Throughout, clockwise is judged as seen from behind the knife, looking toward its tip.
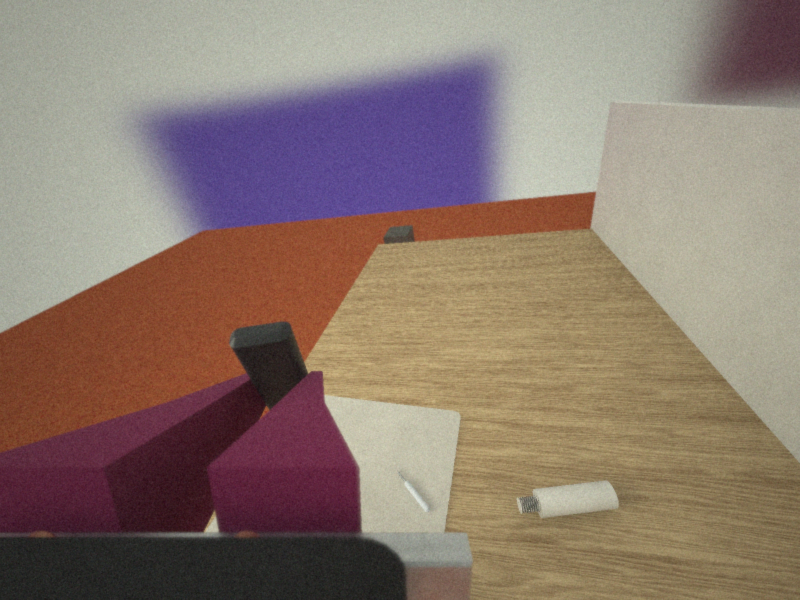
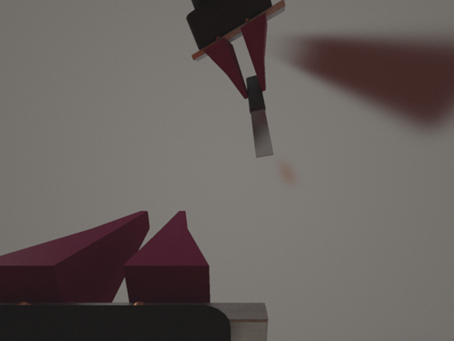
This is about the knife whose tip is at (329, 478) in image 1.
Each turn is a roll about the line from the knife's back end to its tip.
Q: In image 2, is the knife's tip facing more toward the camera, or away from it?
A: toward
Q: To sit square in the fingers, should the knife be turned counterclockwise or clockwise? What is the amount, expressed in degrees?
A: 12° clockwise
